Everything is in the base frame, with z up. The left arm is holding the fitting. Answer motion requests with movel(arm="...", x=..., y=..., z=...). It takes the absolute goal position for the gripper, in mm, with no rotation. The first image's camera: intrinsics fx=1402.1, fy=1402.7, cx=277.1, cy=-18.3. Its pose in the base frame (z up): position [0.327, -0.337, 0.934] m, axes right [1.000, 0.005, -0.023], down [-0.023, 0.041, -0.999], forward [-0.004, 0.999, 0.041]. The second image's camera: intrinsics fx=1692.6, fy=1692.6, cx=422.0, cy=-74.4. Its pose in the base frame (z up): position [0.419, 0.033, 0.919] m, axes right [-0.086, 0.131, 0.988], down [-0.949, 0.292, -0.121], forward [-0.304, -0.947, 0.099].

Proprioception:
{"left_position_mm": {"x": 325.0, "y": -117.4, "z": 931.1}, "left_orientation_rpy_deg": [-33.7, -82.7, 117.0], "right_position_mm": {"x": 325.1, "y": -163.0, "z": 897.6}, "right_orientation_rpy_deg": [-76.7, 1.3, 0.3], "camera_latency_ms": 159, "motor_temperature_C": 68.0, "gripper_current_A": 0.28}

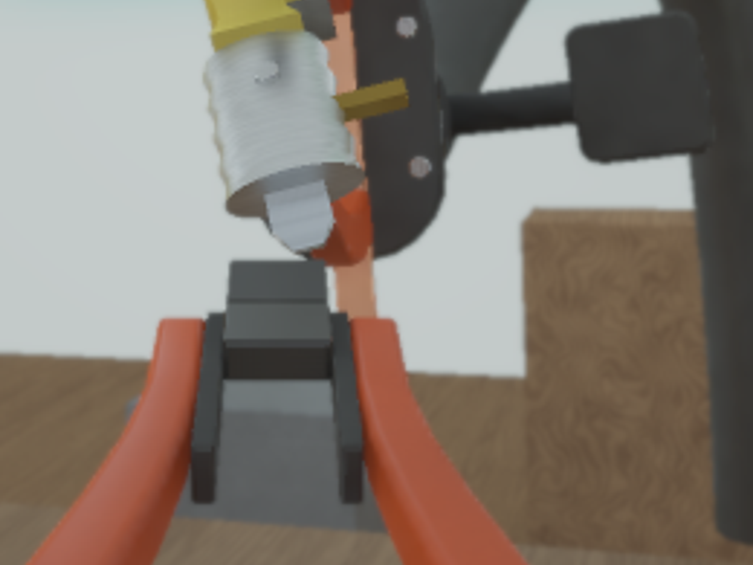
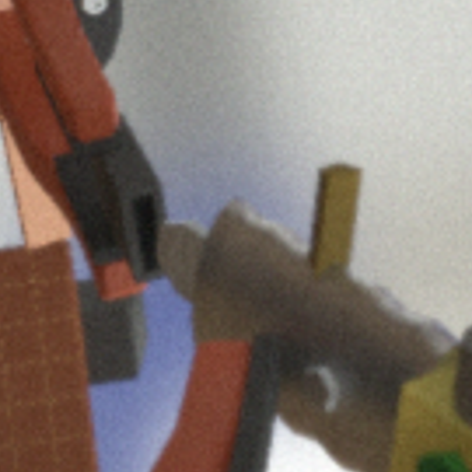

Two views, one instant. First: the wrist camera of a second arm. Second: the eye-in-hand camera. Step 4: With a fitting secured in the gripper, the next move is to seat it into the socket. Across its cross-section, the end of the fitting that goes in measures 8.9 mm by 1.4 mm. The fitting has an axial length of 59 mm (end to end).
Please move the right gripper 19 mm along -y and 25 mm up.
movel(arm="right", x=325.1, y=-182.0, z=922.6)
